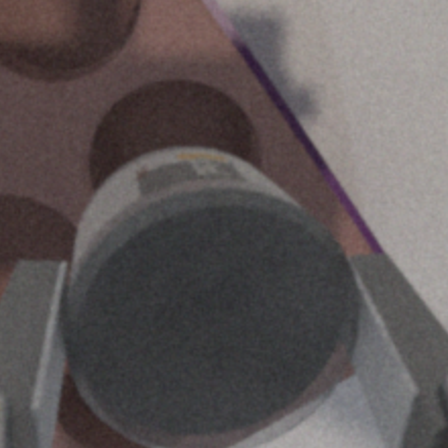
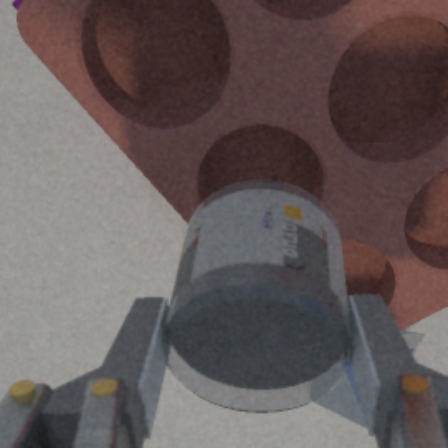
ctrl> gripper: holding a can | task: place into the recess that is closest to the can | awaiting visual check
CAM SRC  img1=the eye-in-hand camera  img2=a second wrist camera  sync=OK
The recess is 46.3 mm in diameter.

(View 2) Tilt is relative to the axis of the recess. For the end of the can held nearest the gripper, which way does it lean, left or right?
left
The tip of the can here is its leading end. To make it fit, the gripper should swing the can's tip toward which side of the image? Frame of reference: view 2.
Left
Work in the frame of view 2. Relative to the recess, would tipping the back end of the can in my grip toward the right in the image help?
Yes
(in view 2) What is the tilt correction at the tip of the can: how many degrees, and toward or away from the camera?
6.8° away from the camera
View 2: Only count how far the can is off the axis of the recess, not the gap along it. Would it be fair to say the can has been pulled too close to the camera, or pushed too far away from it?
pulled
